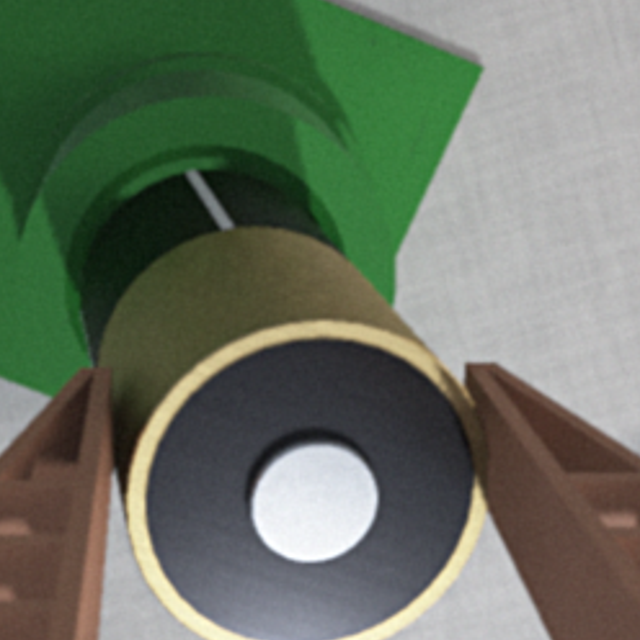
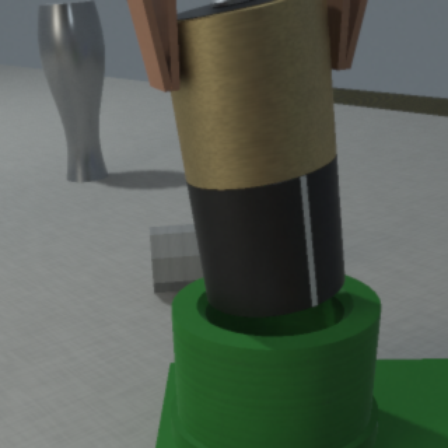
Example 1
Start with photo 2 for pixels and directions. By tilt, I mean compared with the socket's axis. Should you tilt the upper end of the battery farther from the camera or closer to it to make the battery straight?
farther
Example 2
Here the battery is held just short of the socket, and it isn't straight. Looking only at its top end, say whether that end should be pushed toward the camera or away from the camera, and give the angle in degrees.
Away from the camera, 1.6°
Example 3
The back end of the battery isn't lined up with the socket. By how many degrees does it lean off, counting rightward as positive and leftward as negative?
-7.2°
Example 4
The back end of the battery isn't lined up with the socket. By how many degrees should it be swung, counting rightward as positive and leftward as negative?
+7.2°
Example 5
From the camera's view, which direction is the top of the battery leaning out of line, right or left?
Left
